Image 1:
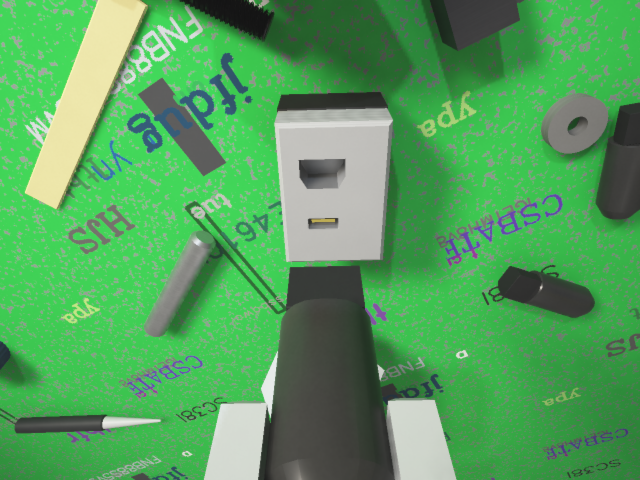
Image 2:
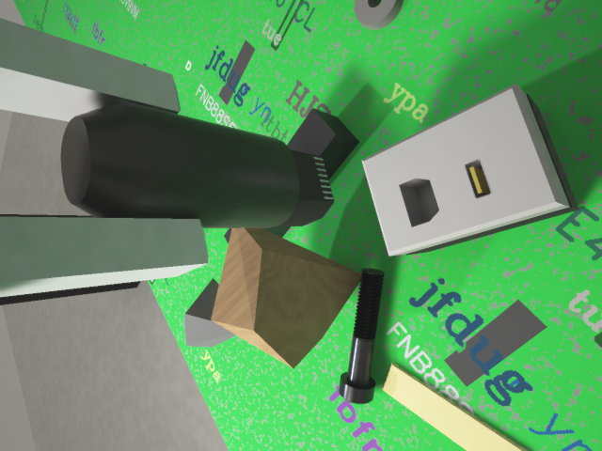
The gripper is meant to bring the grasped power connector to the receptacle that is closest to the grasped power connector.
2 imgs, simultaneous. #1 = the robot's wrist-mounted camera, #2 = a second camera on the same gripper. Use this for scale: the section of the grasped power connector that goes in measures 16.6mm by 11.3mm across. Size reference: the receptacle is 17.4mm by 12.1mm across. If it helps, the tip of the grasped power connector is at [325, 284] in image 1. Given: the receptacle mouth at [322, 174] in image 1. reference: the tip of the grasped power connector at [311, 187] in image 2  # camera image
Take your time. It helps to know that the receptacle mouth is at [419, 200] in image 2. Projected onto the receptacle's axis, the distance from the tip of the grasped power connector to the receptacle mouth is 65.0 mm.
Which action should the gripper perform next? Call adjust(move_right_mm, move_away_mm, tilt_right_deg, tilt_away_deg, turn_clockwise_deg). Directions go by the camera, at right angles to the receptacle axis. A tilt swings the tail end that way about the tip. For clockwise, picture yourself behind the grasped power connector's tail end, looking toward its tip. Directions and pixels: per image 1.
adjust(-0.1, -0.3, 0, 0, 0)
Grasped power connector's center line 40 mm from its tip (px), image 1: [328, 439]
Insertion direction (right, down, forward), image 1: [0.00, -0.55, 0.84]
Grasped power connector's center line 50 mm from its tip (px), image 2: [100, 163]
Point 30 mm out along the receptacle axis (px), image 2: [380, 196]
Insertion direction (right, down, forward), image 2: [0.65, 0.00, 0.76]
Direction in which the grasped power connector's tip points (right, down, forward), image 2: [0.65, 0.00, 0.76]
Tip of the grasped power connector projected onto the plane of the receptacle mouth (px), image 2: [420, 200]
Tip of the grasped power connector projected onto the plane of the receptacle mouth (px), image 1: [322, 174]
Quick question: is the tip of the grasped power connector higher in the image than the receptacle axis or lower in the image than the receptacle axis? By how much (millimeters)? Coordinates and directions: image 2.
Higher, 0.2 mm
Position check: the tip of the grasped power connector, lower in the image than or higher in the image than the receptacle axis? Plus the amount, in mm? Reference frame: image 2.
Higher, 0.2 mm
